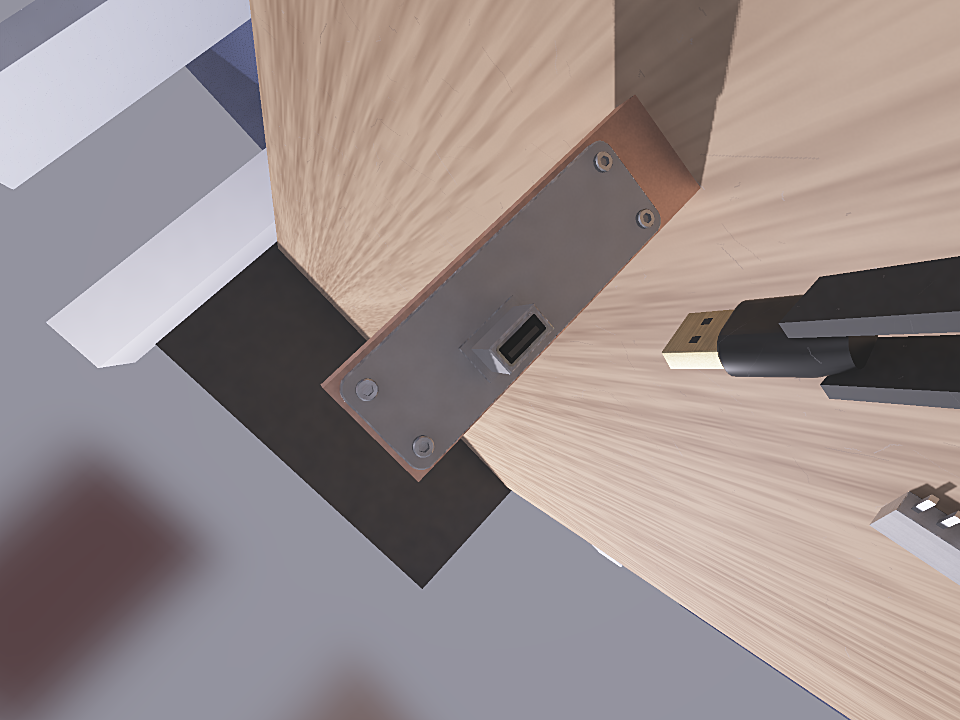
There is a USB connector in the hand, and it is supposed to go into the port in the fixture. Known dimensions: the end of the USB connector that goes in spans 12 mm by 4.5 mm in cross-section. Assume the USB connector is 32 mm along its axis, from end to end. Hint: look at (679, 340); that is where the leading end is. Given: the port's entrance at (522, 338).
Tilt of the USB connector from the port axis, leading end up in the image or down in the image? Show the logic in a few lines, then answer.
Leading end at (679, 340)
10 mm back along its center line: (727, 338)
If it were straight, that would be at (716, 340)
The difference has a component of 2.0 px up in the image
At about 5.53 px/mm, that's 2.0 / 5.53 = 0.4 mm
Its tail end leans asin(0.4 / 10) = 2° that way, so its leading end points down in the image
Answer: down
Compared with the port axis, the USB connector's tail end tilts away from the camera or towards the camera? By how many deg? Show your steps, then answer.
Leading end at (679, 340)
10 mm back along its center line: (727, 338)
If it were straight, that would be at (716, 340)
The difference has a component of 12.7 px away from the camera
At about 4.46 px/mm, that's 12.7 / 4.46 = 2.8 mm
Its tail end leans asin(2.8 / 10) = 16° that way, so its leading end points towards the camera
Answer: away, 16 degrees
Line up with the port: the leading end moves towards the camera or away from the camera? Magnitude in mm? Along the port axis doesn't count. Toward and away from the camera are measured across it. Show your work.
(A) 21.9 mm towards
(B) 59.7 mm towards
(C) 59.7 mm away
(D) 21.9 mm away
Leading end at (679, 340), port at (522, 338)
Gap along the axis ≈ 26.9 mm
Pushed straight in, it lands at (606, 340)
Its miss has a component of 83.3 px away from the camera
Scale that way ≈ 3.8 px/mm
Offset = 83.3 / 3.8 = 21.9 mm
Answer: A
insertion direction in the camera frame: [-0.32, -0.02, 0.95]
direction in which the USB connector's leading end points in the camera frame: [-0.58, 0.02, 0.81]
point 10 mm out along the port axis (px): (541, 338)
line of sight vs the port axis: 23 degrees
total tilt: 17 degrees
